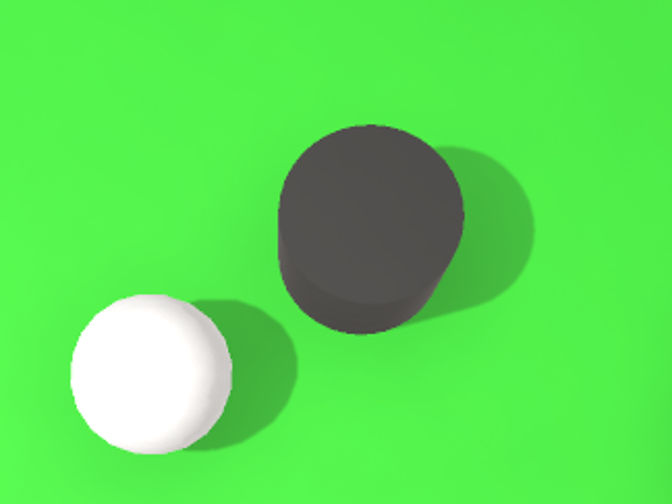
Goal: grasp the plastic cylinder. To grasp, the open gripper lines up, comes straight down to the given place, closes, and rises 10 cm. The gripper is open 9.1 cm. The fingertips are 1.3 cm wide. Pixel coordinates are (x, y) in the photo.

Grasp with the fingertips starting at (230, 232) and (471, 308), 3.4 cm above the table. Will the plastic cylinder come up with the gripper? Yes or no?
Yes
